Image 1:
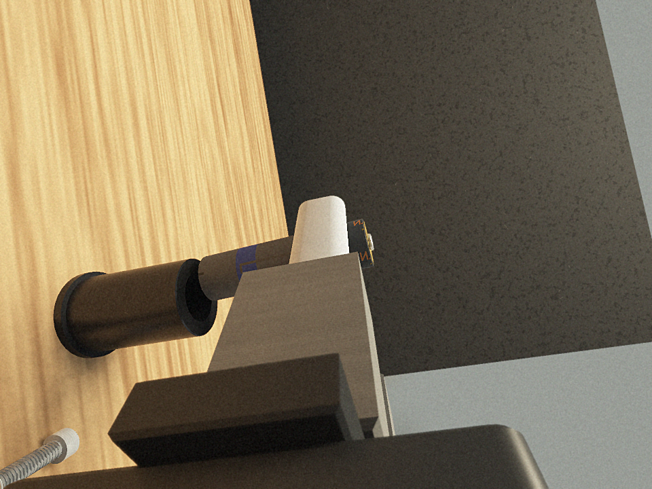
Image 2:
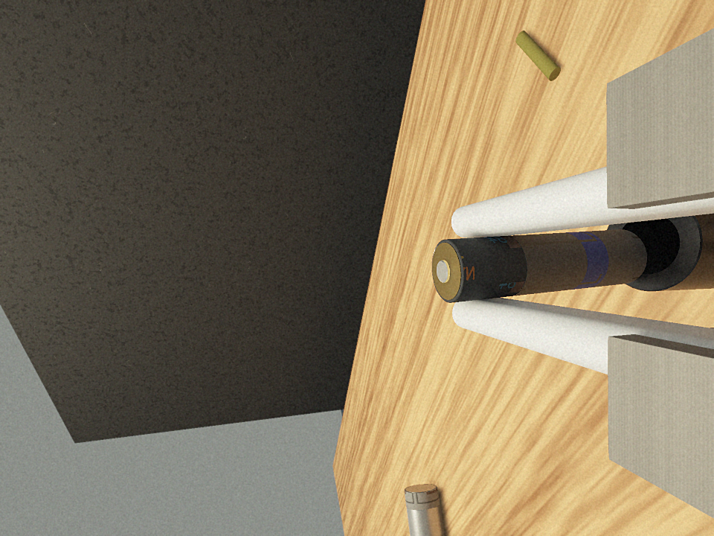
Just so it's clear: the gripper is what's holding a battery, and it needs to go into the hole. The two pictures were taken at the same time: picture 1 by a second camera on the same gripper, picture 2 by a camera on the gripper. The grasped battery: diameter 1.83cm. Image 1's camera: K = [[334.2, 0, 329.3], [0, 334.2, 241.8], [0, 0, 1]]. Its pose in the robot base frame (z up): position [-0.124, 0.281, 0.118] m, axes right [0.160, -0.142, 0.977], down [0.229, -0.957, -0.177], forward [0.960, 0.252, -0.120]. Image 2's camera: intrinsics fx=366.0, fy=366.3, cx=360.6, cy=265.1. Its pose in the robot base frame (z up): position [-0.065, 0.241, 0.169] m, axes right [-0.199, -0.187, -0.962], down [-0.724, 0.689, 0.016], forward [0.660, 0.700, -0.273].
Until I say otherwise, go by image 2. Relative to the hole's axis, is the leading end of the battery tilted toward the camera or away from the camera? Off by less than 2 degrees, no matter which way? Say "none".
none
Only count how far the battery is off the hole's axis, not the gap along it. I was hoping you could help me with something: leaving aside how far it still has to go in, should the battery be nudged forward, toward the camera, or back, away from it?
forward
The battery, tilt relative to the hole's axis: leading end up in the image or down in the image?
up
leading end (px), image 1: (210, 278)
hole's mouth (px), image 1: (199, 296)
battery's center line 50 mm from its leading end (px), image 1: (330, 251)
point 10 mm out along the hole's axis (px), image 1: (223, 292)
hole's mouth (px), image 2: (646, 243)
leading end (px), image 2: (620, 256)
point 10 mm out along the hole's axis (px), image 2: (622, 243)
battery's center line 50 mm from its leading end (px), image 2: (490, 267)
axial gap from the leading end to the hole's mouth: 5 mm
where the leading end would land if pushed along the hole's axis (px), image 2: (630, 256)
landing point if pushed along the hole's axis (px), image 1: (199, 280)
